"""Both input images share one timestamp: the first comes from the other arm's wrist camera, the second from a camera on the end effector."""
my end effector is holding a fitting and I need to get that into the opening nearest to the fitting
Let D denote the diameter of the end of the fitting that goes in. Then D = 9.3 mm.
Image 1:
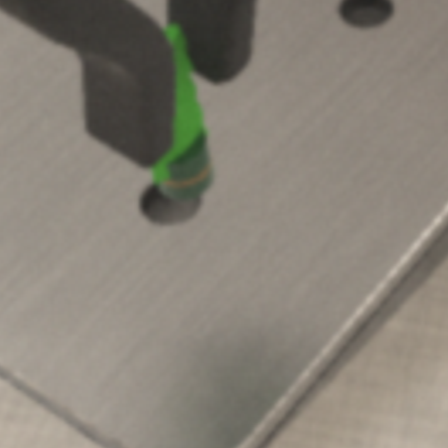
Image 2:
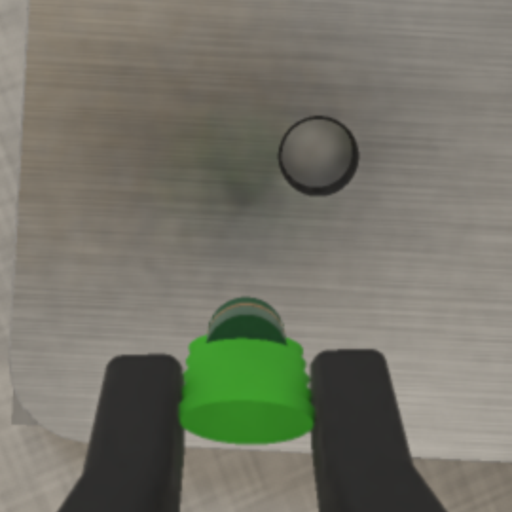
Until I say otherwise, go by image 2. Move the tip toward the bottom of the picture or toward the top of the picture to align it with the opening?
Up

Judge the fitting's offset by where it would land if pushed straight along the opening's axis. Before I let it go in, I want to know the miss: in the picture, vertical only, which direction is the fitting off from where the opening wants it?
Down

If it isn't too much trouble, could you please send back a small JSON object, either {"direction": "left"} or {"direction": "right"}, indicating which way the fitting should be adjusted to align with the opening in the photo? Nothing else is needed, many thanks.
{"direction": "right"}

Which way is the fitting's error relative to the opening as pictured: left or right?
Left

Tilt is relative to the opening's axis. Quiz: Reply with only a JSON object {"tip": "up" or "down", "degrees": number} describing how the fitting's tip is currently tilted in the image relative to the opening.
{"tip": "down", "degrees": 3}

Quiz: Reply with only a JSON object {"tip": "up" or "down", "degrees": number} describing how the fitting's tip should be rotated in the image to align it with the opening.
{"tip": "up", "degrees": 3}
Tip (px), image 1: (187, 179)
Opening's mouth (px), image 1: (170, 200)
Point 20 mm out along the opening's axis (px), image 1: (153, 127)
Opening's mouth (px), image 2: (318, 156)
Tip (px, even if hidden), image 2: (245, 335)
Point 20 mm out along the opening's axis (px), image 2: (330, 181)
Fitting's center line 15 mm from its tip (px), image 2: (246, 375)
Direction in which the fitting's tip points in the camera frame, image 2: [-0.02, 0.04, 1.00]
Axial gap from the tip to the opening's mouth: 27.5 mm
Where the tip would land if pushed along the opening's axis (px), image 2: (244, 272)
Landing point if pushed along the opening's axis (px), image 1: (209, 279)

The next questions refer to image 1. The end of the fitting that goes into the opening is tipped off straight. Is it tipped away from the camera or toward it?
toward
